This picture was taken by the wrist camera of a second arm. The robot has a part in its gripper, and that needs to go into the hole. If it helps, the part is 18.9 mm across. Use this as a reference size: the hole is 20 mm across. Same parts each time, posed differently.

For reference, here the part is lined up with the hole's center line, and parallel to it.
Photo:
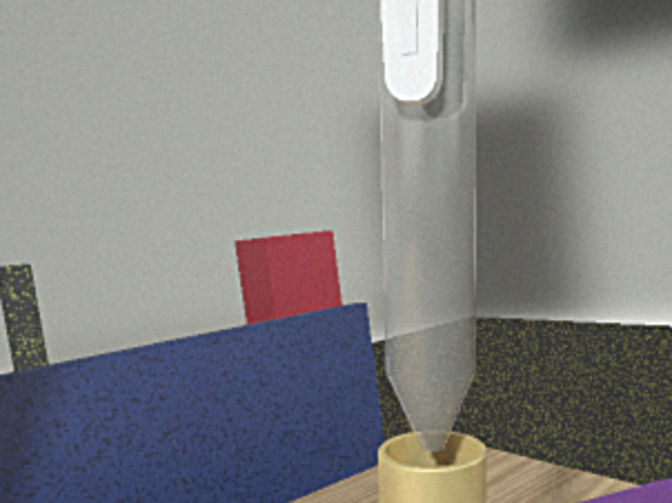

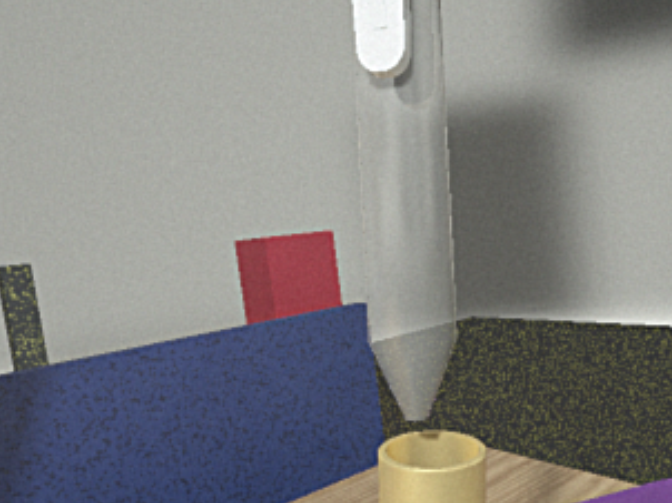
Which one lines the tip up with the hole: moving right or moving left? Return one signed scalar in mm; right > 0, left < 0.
3.2

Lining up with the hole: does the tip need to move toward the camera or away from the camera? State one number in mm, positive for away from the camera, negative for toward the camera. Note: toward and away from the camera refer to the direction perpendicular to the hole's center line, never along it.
-0.9
